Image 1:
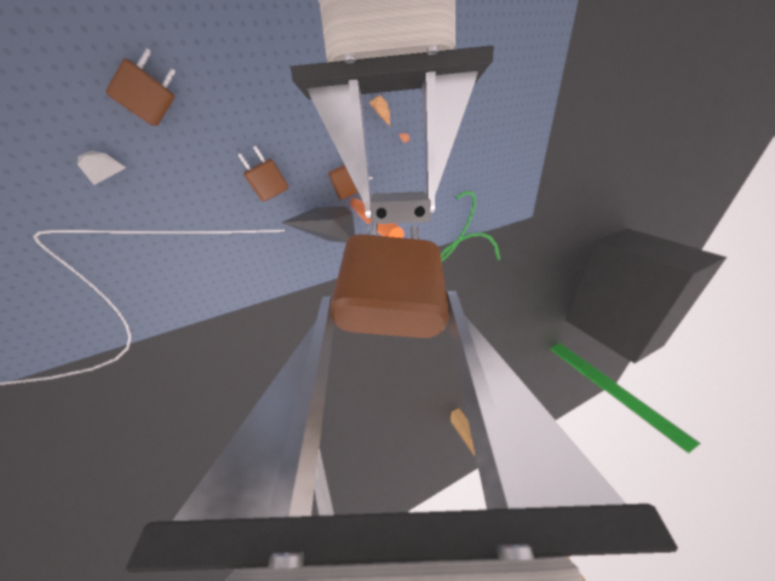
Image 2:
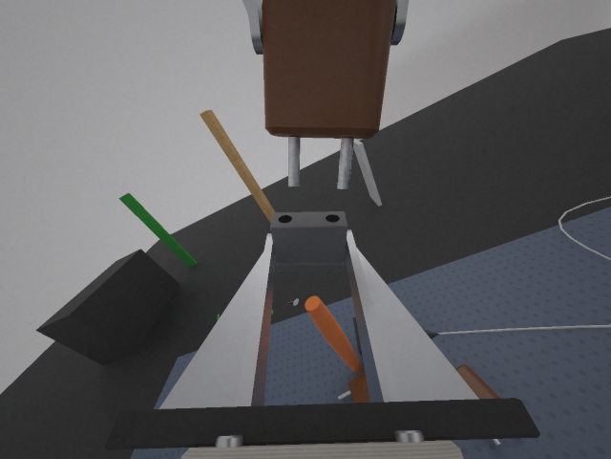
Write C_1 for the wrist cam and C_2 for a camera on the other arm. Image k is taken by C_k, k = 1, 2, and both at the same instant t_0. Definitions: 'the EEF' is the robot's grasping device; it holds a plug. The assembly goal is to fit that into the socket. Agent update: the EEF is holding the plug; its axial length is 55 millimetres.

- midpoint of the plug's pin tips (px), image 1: (393, 227)
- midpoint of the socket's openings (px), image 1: (400, 212)
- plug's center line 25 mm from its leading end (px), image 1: (391, 262)
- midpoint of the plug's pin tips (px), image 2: (317, 188)
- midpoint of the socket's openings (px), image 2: (308, 218)
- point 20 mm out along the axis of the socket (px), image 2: (307, 170)
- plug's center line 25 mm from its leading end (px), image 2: (321, 115)
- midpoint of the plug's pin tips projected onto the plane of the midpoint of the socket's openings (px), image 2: (318, 213)
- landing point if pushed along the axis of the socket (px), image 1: (393, 220)
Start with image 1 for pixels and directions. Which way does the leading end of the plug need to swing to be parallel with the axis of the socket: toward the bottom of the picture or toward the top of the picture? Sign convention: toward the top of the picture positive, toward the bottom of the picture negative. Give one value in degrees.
-18
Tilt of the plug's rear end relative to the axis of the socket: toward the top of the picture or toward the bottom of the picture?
down
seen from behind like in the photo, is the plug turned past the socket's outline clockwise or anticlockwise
clockwise
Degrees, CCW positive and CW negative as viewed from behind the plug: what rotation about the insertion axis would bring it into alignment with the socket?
7°
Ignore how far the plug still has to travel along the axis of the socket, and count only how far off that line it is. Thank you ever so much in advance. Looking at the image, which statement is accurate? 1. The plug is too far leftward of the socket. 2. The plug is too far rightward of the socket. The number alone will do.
1
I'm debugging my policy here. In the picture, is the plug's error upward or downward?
Downward
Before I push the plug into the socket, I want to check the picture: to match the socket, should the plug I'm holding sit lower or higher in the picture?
higher
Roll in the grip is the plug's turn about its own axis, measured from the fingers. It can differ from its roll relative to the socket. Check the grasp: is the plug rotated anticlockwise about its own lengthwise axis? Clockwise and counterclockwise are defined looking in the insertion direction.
no
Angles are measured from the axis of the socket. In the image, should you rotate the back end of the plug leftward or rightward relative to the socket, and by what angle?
Rightward, 3°
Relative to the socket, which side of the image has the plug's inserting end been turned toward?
Right
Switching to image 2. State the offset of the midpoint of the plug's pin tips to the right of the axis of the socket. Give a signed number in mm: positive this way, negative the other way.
3.8
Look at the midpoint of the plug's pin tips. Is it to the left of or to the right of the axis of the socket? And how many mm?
3.8 mm right
